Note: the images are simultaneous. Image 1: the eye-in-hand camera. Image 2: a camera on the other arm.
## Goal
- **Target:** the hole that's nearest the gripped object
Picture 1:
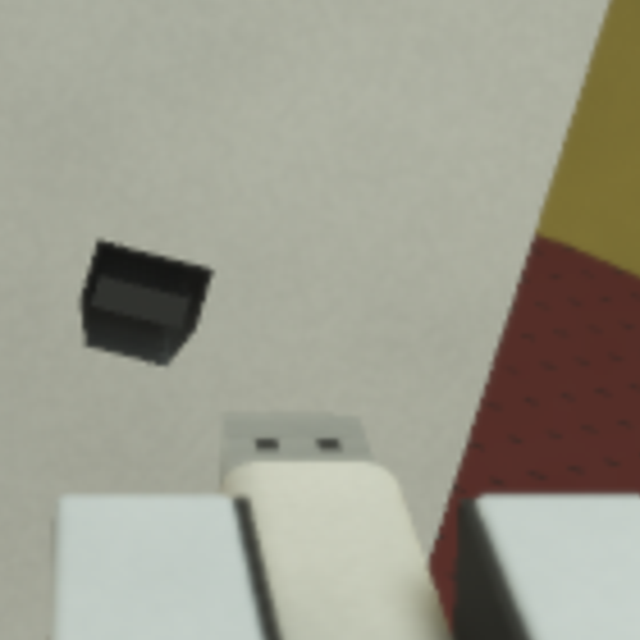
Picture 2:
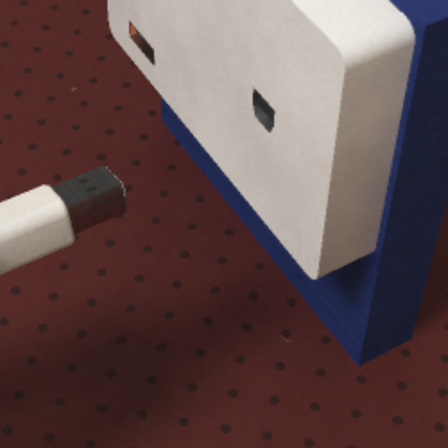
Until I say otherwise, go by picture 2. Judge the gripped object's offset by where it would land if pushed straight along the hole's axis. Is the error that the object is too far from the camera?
No

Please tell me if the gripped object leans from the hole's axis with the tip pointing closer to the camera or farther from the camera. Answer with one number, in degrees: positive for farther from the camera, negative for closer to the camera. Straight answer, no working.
0

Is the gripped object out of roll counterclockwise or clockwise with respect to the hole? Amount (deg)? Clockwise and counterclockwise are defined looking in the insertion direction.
counterclockwise, 15 degrees

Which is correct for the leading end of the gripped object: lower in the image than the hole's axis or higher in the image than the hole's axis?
lower

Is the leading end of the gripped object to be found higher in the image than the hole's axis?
no
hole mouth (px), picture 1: [140, 305]
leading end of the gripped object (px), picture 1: [287, 472]
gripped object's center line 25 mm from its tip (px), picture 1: [329, 630]
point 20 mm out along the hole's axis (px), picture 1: [156, 396]
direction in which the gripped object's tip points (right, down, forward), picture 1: [-0.01, -0.29, 0.96]
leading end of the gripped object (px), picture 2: [117, 189]
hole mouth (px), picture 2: [263, 112]
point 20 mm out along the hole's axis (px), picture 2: [179, 146]
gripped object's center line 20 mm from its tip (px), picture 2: [21, 229]
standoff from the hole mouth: 37.2 mm
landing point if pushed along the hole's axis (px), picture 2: [280, 121]
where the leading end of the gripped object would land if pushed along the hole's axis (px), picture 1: [239, 293]
